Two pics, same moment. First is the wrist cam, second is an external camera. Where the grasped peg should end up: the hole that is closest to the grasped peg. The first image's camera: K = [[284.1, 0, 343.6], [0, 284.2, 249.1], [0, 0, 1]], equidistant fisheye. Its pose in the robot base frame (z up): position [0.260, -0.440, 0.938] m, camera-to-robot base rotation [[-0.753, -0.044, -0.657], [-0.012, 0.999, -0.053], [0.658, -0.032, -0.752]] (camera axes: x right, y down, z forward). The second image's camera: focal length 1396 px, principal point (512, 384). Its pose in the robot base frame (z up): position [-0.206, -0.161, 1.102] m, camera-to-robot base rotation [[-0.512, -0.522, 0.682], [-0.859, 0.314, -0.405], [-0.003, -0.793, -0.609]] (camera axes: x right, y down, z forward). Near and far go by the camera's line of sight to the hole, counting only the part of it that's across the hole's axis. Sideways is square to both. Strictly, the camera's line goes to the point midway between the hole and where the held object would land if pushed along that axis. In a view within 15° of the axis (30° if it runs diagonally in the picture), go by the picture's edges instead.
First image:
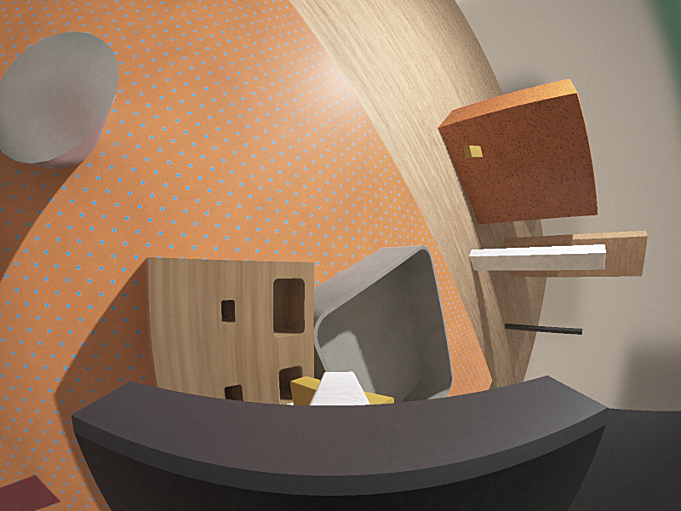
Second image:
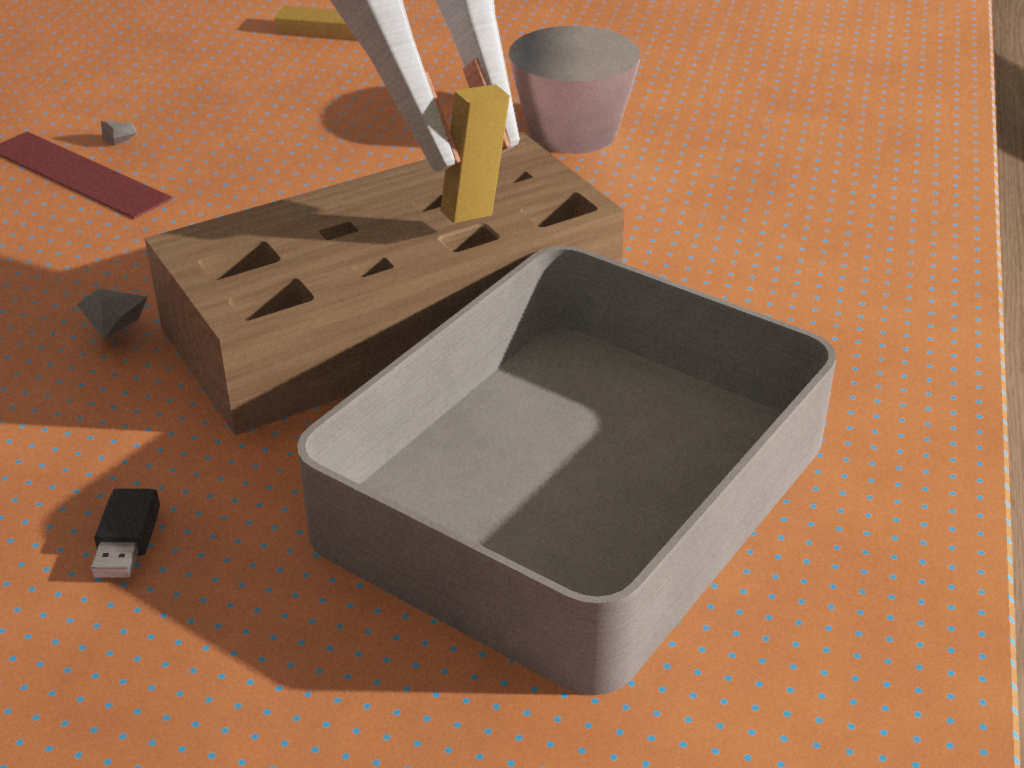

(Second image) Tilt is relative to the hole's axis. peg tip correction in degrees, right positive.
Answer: 8

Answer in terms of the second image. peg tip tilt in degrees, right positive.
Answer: -8

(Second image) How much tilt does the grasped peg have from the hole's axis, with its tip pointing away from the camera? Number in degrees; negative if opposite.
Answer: 0

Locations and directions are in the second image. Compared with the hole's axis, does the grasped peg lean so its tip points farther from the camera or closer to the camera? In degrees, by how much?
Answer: 0°

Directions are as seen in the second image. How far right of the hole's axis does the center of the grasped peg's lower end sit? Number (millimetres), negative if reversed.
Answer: -0.8
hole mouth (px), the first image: (291, 386)
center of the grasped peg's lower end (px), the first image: (301, 395)
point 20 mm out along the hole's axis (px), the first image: (314, 402)
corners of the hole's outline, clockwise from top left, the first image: (279, 371), (300, 366), (301, 401), (281, 406)
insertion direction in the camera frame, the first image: [-0.66, 0.03, 0.75]
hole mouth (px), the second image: (468, 237)
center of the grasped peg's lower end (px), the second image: (466, 212)
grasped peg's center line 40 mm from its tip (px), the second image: (479, 116)
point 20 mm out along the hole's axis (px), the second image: (467, 191)
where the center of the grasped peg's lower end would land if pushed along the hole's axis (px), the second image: (466, 236)
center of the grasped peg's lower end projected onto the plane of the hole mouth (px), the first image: (289, 387)

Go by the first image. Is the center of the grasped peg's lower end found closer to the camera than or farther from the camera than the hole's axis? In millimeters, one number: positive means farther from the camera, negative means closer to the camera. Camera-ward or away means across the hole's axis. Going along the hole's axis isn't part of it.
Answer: -0.4

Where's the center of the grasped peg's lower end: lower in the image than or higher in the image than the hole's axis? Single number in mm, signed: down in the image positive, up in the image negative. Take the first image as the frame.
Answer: 0.9

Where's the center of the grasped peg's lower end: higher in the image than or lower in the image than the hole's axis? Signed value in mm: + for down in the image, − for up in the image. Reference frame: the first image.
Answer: 0.9
